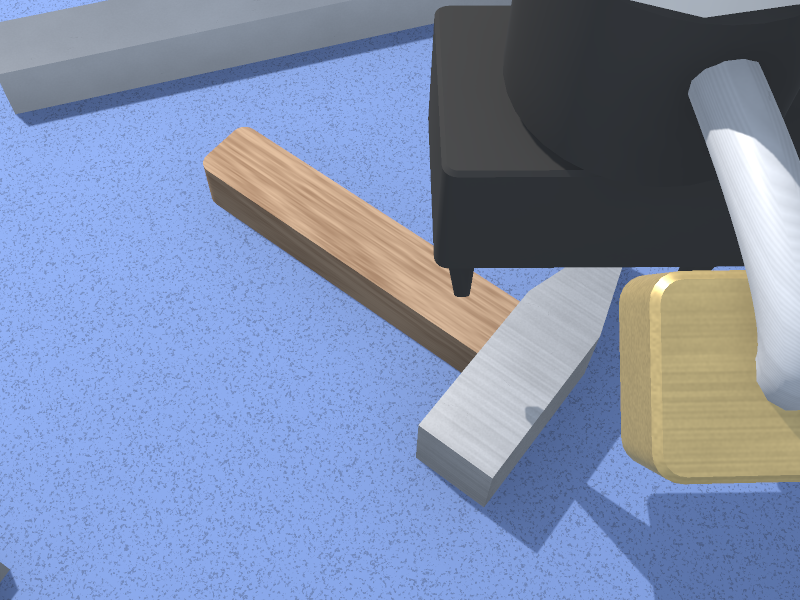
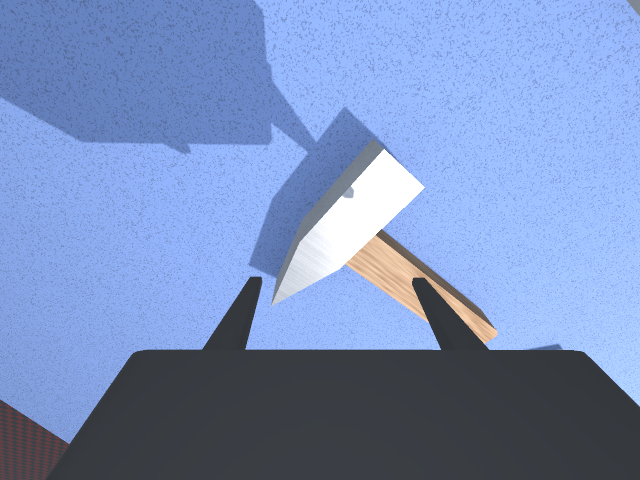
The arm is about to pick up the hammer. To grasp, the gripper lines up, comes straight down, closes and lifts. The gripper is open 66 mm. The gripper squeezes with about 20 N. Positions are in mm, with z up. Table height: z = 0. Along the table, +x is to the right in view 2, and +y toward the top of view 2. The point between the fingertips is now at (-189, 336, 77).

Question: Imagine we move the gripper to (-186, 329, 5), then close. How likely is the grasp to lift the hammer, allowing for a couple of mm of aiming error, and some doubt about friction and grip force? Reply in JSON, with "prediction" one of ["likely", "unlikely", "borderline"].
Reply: {"prediction": "borderline"}
